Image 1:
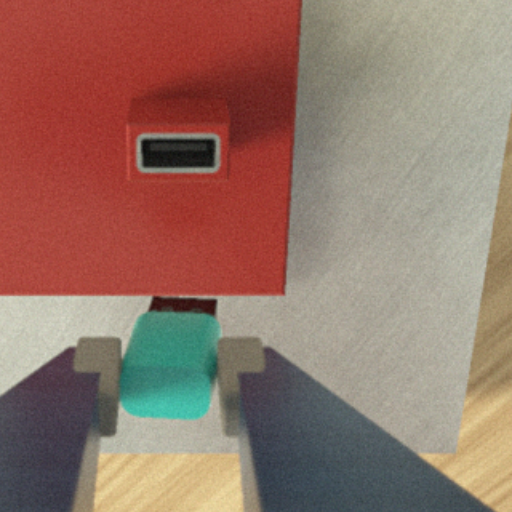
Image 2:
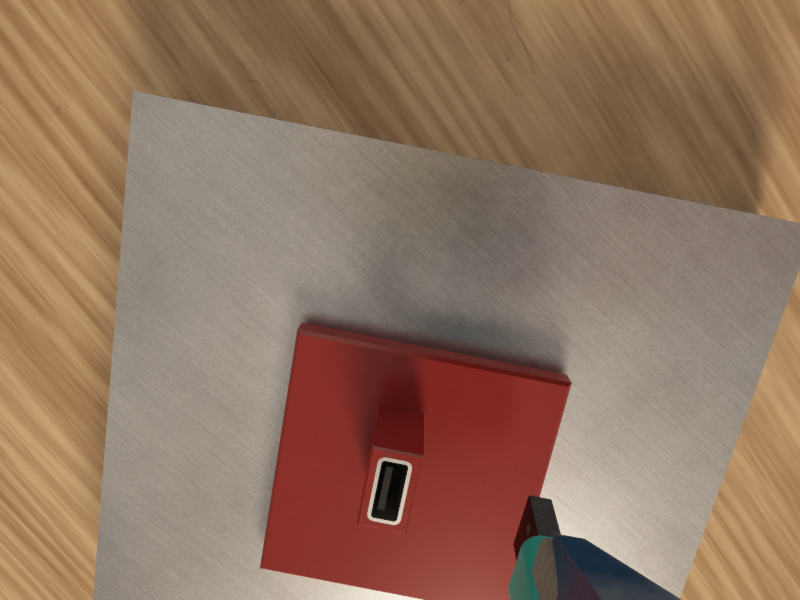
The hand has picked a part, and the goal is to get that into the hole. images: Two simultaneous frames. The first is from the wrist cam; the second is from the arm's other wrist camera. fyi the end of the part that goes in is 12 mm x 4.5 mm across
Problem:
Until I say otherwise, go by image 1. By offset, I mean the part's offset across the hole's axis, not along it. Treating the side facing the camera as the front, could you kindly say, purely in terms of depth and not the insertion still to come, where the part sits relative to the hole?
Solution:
Behind it

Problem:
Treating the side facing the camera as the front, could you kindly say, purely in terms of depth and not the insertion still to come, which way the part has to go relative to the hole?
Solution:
Toward the front

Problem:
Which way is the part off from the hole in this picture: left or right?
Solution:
right

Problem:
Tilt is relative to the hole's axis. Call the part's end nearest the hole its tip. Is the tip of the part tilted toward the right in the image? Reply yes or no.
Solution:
yes

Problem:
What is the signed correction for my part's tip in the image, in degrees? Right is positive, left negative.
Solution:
-6°

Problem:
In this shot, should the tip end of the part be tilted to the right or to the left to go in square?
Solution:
It should be tilted to the left.
